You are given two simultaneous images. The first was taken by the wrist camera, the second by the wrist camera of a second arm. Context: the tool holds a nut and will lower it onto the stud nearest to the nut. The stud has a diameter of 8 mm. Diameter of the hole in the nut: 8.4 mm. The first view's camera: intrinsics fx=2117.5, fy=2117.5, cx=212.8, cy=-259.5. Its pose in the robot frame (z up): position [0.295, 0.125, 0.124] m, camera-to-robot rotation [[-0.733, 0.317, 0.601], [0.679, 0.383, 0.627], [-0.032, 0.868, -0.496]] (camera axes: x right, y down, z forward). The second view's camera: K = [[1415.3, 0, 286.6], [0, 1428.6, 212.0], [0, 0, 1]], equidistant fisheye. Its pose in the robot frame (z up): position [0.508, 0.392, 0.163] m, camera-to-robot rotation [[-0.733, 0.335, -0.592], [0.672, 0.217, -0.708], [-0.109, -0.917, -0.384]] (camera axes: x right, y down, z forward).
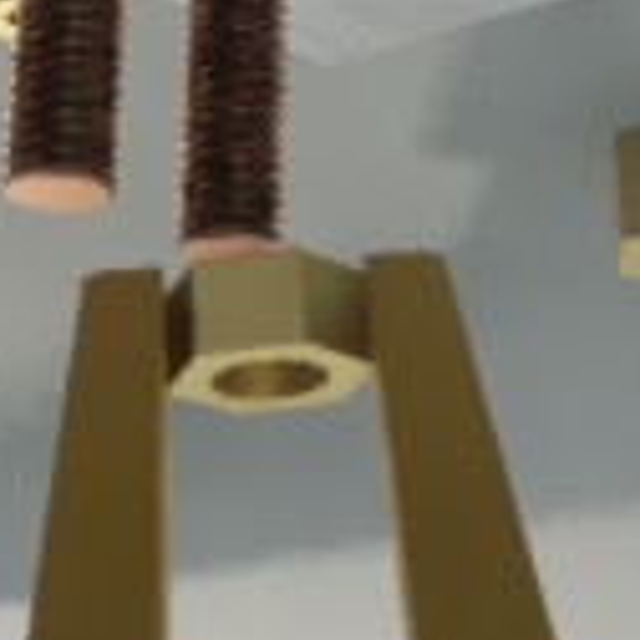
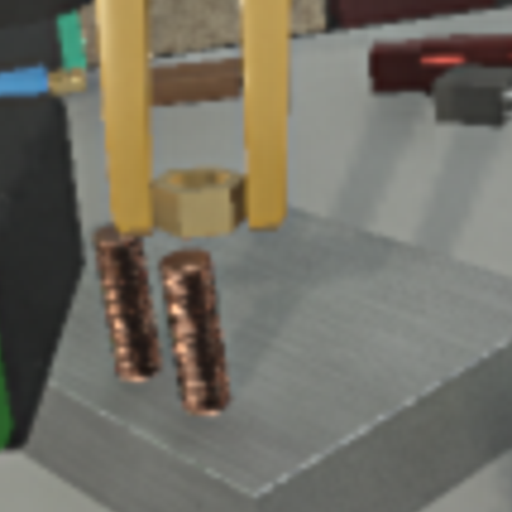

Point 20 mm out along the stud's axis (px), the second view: (165, 129)
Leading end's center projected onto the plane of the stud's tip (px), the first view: (265, 236)
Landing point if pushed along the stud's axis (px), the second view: (203, 244)
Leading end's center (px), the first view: (264, 283)
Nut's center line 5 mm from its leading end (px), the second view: (198, 191)
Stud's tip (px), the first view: (229, 252)
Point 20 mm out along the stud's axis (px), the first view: (221, 541)
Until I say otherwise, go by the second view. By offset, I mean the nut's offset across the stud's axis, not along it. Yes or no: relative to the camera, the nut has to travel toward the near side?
Yes
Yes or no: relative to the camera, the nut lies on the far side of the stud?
Yes
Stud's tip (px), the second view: (184, 258)
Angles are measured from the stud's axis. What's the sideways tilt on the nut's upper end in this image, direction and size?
Right, 5°
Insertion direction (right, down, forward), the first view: [0.03, -0.87, 0.50]
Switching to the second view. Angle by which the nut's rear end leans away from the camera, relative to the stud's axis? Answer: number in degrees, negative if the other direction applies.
5
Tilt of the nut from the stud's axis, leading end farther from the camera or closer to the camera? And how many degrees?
Closer, 5 degrees
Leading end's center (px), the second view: (200, 223)
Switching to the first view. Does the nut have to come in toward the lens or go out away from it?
out
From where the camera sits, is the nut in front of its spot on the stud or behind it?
in front
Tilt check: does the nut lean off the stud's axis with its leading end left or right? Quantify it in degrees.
Left, 5 degrees
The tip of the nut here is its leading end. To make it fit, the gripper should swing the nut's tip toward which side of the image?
Right
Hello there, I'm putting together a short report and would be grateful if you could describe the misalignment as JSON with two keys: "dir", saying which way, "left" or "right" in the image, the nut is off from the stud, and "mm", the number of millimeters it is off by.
{"dir": "right", "mm": 3}
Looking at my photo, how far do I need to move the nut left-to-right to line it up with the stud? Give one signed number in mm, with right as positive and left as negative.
-3 mm
